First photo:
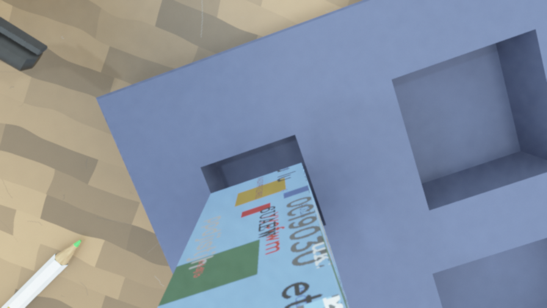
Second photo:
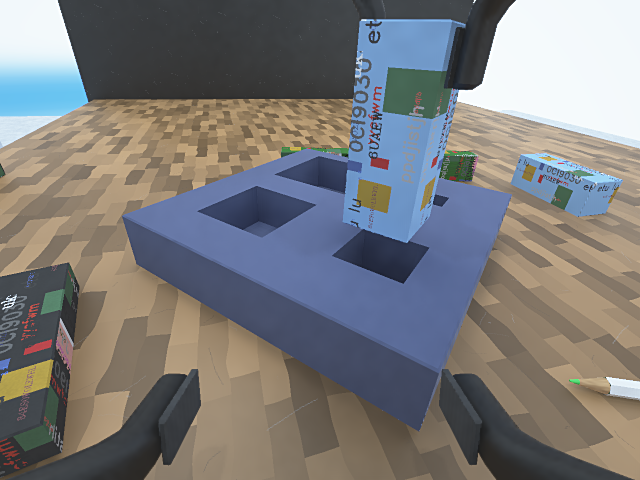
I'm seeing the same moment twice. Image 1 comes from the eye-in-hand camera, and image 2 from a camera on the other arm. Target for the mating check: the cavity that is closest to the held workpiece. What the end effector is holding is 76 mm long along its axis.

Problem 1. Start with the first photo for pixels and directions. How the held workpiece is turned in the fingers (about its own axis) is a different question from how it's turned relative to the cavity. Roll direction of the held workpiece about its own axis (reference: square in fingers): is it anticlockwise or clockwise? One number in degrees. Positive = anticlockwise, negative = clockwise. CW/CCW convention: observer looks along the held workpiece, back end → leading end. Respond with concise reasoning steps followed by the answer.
Across its leading end, its midline runs from (229, 234) to (314, 206)
Square in the fingers, that would run from (226, 220) to (316, 220)
So it's rolled about 19° anticlockwise
=> 19

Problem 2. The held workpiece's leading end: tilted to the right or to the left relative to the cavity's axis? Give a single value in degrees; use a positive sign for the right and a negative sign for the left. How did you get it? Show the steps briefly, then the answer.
Leading end at (271, 220)
30 mm back along its center line: (271, 264)
If it were straight, that would be at (271, 264)
The difference has a component of 0.2 px to the right
At about 3.99 px/mm, that's 0.2 / 3.99 = 0.1 mm
Its back end leans asin(0.1 / 30) = 0° that way
=> 0

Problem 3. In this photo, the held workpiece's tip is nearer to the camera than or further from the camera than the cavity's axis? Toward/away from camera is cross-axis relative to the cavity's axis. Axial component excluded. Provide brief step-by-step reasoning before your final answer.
The first photo: leading end at (271, 220), cavity at (264, 196)
The second photo: leading end at (387, 220), cavity at (382, 251)
Let g be the gap along the axis, d the offset away from the first photo's camera, and s the offset to the right in the first photo
s ≈ 2.8 mm
In the first photo it looks 7.4 mm out along the axis: 0.31 g + 0.95 d - 0.03 s = 7.4
In the second photo it looks 14.6 mm out along the axis: 0.85 g + 0.4 d + 0.35 s = 14.6
Solving: g = 14.6 mm, d = 3.1 mm
=> further
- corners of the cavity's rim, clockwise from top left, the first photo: (200, 167), (295, 134), (326, 225), (235, 254)
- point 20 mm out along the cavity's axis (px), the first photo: (262, 216)
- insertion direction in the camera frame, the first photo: [0.00, -0.21, 0.98]
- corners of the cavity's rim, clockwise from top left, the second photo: (331, 255), (365, 226), (429, 247), (403, 283)
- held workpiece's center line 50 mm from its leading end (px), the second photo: (405, 104)
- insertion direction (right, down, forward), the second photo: [-0.04, 0.86, 0.51]
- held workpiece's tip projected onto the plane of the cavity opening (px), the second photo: (382, 247)
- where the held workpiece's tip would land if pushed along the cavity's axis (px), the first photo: (271, 205)

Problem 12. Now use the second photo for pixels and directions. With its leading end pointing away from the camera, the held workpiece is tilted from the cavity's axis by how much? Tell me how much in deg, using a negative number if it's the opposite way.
0
